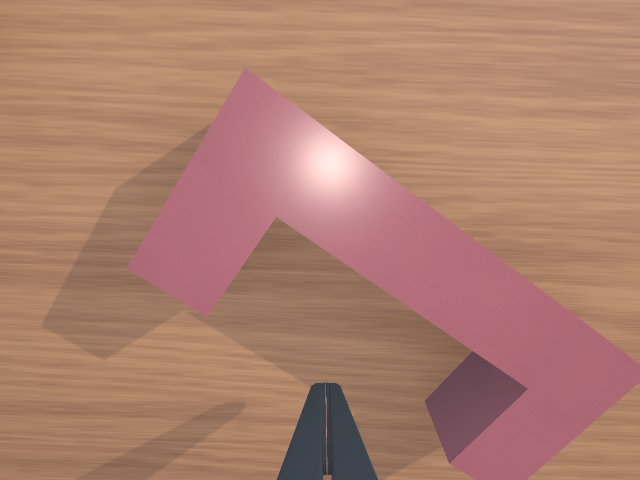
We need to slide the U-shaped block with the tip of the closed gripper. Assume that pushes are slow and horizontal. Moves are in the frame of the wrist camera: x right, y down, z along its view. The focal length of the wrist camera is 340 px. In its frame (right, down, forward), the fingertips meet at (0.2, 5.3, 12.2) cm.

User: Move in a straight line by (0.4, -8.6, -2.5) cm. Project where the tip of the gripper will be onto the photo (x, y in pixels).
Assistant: (342, 121)

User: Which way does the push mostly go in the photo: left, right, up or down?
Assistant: up

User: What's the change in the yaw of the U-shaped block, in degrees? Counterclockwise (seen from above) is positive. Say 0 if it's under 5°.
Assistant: -19

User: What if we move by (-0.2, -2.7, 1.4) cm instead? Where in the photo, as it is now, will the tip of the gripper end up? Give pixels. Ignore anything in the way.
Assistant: (320, 305)

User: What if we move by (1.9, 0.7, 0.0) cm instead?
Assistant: (377, 407)

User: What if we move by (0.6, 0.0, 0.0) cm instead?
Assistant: (343, 386)

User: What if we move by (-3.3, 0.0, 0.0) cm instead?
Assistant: (233, 386)
